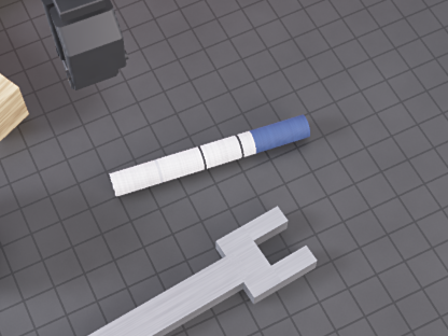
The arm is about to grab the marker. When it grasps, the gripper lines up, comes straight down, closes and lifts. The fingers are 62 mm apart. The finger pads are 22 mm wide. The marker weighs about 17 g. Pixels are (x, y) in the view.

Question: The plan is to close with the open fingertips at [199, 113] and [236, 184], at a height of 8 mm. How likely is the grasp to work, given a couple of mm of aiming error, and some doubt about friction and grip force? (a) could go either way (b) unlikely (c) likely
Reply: a
